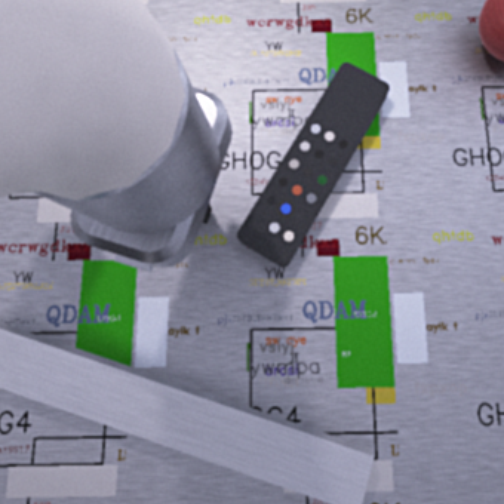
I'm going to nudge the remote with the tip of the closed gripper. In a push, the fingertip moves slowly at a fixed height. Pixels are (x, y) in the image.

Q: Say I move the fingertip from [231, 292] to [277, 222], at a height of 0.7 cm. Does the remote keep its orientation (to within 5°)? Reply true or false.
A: true
